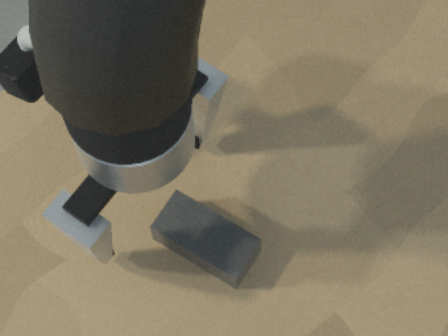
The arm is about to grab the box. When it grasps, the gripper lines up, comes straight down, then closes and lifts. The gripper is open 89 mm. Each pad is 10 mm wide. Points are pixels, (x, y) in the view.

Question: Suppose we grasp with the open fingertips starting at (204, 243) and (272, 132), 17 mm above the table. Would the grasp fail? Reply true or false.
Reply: true
